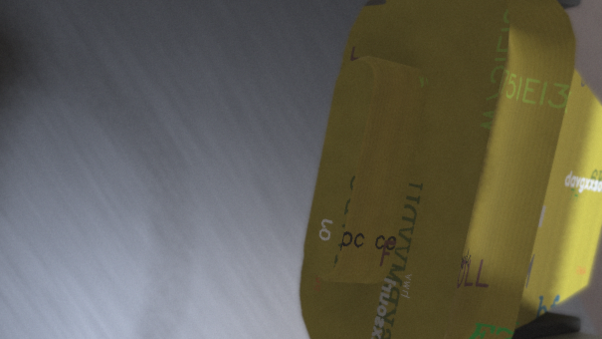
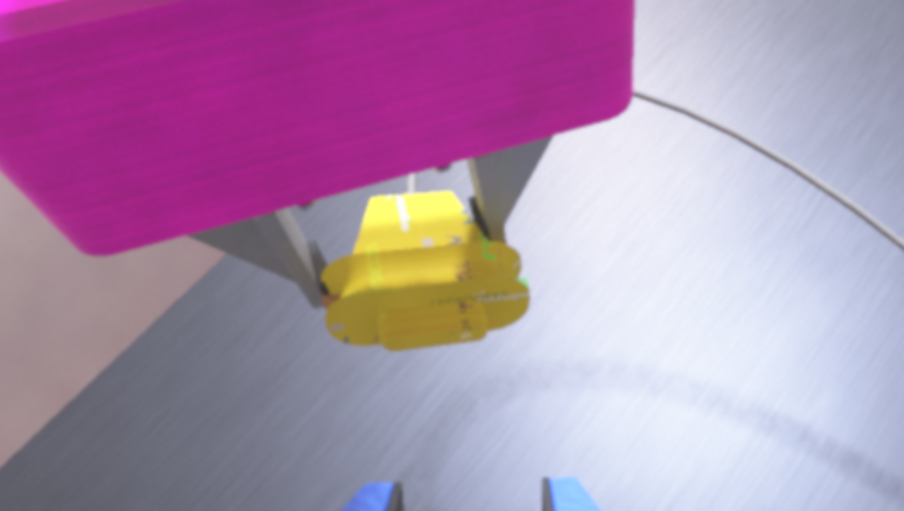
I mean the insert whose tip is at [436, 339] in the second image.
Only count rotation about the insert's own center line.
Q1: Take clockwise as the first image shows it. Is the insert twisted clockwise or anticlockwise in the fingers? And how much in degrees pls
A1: Clockwise, 9°

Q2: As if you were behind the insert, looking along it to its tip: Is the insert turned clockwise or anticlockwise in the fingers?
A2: Anticlockwise
